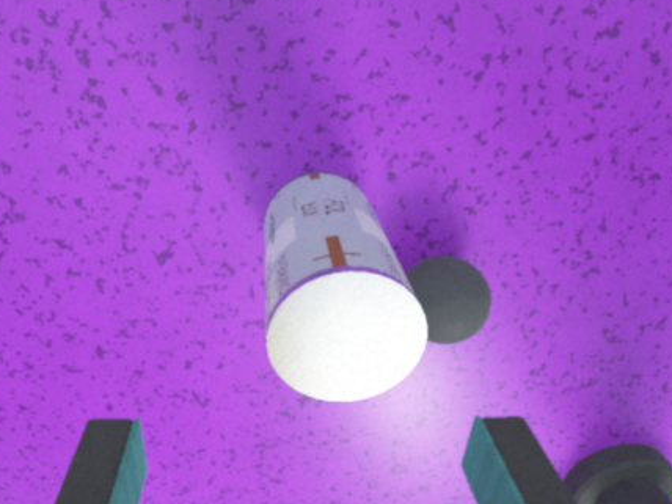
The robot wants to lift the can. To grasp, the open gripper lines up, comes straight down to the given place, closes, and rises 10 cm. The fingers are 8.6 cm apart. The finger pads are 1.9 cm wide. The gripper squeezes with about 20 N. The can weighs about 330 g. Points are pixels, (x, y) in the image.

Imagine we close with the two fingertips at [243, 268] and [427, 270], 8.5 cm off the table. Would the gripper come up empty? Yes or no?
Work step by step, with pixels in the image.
Way in: clear.
The fingers overlap it by 3.7 cm from their tips.
Width at the pads: 6.4 cm
Once gripped, the pads press on it about 10° from head-on.
Weight: about 330 g
Center of mass: [329, 269], 1.3 cm horizontally from the middle of where it's gripped
The pads can hold that.
Answer: No
